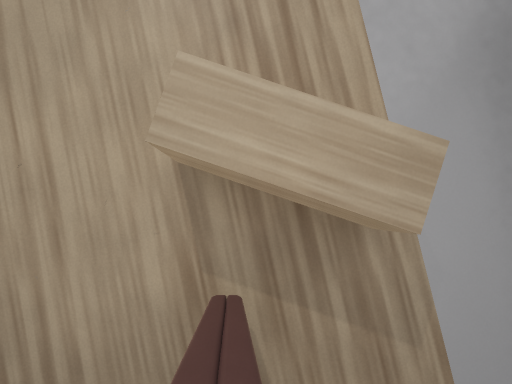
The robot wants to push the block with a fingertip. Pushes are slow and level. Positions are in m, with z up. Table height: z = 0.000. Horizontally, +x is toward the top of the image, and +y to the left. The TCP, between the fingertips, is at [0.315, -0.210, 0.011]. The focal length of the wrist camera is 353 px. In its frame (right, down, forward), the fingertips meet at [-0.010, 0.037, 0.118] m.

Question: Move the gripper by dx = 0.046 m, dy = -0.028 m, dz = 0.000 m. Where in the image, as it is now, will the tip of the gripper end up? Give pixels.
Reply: [309, 167]

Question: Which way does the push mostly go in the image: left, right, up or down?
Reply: up

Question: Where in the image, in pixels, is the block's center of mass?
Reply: [290, 153]

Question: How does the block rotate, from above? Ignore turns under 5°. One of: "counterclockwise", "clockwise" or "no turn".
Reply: counterclockwise

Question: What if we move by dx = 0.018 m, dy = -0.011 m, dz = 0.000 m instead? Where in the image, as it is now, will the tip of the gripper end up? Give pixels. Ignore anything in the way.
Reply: [260, 250]

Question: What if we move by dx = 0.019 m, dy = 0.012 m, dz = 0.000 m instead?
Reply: [190, 247]
